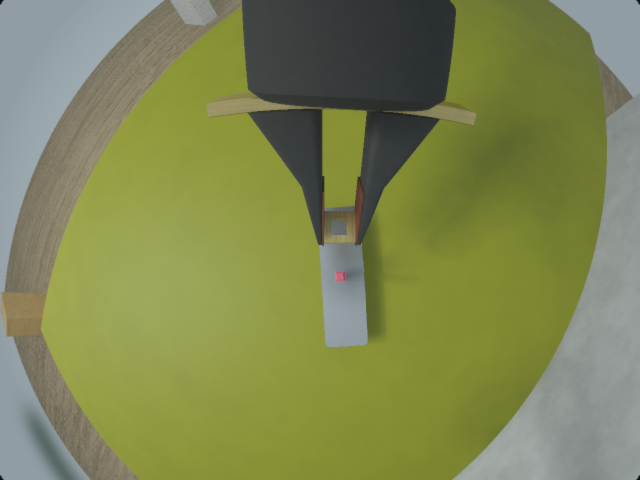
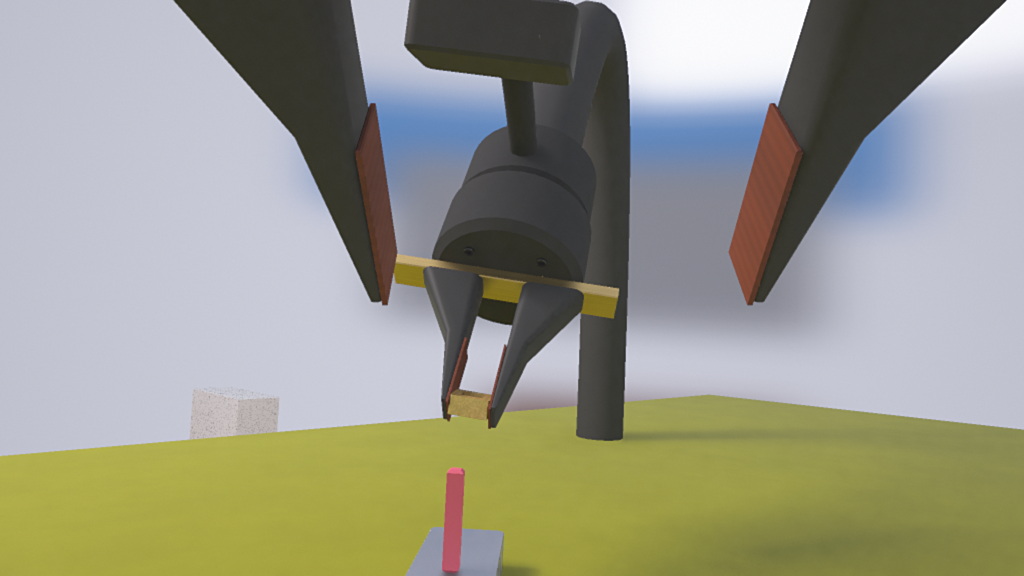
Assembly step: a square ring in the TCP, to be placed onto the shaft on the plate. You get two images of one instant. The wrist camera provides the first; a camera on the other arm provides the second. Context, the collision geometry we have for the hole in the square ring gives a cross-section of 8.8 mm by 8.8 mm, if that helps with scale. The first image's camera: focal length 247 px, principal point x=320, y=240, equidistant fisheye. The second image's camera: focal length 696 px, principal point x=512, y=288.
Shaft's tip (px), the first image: x=340, y=276
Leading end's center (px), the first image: x=338, y=228
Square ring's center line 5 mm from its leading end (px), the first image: x=339, y=227
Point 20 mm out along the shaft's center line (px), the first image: x=338, y=276
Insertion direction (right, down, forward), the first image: [0.12, 0.14, 0.98]
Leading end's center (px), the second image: x=470, y=413
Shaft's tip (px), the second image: x=456, y=468
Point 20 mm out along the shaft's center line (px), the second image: x=458, y=415
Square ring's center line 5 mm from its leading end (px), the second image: x=472, y=402
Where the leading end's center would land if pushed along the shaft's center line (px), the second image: x=468, y=456
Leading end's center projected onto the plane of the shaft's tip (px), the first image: x=339, y=233
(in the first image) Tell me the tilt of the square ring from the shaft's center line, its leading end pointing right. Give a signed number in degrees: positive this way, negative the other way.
-6
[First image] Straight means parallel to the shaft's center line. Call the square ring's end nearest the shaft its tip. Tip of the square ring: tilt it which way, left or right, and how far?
6° to the right
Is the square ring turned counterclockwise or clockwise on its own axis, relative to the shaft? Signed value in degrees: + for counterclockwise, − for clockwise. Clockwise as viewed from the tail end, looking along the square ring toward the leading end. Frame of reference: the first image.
-4
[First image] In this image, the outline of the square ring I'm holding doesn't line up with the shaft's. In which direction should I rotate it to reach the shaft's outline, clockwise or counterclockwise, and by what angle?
Counterclockwise, 4°.
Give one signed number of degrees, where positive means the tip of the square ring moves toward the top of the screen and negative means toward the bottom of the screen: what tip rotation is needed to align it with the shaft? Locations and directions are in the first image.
-3
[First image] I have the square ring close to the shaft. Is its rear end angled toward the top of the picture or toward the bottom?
Bottom
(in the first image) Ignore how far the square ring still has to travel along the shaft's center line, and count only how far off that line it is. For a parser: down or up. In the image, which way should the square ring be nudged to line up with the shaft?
down
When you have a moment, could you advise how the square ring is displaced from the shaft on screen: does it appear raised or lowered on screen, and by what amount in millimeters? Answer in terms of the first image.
Raised, 26.4 mm
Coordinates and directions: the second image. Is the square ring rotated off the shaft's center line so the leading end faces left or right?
Left
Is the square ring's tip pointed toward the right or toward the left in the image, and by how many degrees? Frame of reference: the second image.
Toward the left, 6°
